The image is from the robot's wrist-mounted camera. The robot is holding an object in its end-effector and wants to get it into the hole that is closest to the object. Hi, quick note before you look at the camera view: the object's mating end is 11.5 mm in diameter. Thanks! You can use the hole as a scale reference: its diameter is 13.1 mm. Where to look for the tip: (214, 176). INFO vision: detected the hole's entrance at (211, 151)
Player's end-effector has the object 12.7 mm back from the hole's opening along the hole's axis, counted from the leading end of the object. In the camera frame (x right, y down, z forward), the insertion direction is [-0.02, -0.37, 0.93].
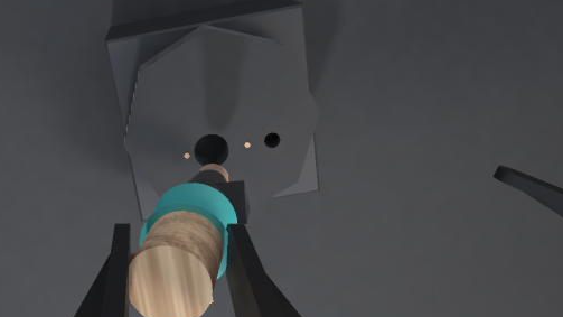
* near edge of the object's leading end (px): (211, 165)
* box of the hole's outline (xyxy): [194, 134, 229, 167]
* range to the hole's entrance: 23.7 cm
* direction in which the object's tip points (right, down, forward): [0.21, -0.33, 0.92]
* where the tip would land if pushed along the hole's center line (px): (210, 165)
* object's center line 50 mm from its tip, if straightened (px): (232, 234)
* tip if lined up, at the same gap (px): (215, 161)

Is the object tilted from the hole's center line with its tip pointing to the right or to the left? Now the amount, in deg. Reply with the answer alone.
right, 11.7 degrees

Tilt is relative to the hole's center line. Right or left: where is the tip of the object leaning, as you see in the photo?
right

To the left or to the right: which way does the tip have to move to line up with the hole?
right

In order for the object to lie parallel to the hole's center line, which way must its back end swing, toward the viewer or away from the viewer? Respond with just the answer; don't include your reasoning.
away

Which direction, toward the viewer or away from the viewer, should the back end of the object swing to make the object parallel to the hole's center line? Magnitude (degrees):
away, 5.9 degrees

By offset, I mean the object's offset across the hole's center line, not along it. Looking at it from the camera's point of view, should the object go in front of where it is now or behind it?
front

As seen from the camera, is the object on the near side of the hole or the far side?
far
